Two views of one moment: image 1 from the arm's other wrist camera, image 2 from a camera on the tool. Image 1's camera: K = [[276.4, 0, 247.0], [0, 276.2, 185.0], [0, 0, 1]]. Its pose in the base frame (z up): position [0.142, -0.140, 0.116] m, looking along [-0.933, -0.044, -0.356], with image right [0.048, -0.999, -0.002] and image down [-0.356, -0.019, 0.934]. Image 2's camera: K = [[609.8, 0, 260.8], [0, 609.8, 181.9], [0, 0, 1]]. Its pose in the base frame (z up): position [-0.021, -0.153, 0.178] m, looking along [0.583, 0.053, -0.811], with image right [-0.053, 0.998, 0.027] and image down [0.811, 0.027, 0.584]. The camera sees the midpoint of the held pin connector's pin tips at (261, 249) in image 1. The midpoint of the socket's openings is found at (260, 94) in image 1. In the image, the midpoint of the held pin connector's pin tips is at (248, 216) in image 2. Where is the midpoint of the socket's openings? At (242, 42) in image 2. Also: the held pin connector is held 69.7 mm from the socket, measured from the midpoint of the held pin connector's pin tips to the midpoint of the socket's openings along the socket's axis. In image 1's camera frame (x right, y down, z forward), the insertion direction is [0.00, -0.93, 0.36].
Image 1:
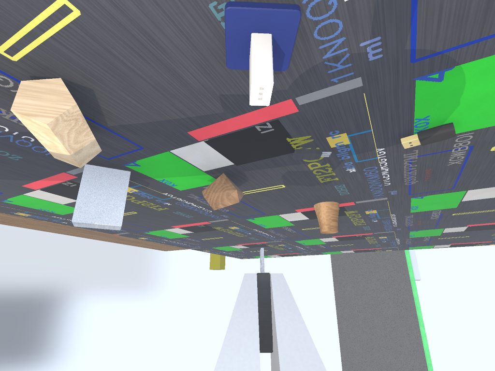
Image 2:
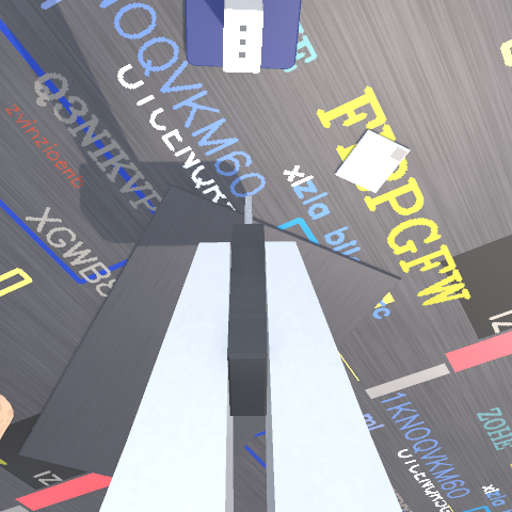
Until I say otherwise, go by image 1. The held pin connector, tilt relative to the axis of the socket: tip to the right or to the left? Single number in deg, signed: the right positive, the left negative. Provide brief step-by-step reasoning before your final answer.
Tip at (261, 249)
30 mm back along its center line: (264, 342)
If it were straight, that would be at (263, 342)
The difference has a component of 1.3 px to the right
At about 3.05 px/mm, that's 1.3 / 3.05 = 0.4 mm
Its rear end leans asin(0.4 / 30) = 1° that way, so its tip points to the left
Answer: -1
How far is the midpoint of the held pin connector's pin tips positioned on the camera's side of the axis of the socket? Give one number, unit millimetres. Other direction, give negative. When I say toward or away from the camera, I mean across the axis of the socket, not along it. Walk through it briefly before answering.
Image 1: tip at (261, 249), socket at (260, 94)
Image 2: tip at (248, 216), socket at (242, 42)
Let g be the gap along the axis, d the offset away from image 1's camera, and s the offset to the right in image 1
s ≈ -0.8 mm
In image 1 it looks 54.0 mm out along the axis: 0.78 g + 0.63 d = 54.0
In image 2 it looks 27.0 mm out along the axis: 0.39 g - 0.92 d + 0.06 s = 27.0
Solving: g = 69.3 mm, d = 0.0 mm
Answer: 0.0
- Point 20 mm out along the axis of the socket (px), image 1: (261, 132)
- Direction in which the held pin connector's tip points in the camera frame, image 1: [-0.01, -0.93, 0.36]
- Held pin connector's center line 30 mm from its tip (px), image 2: (247, 374)
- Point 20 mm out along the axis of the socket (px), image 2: (242, 77)
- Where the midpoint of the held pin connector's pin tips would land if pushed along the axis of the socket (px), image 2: (245, 42)
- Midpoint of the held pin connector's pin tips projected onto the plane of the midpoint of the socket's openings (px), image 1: (259, 94)
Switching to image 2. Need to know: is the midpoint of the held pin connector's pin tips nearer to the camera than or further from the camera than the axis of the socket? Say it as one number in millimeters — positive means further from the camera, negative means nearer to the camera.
0.0
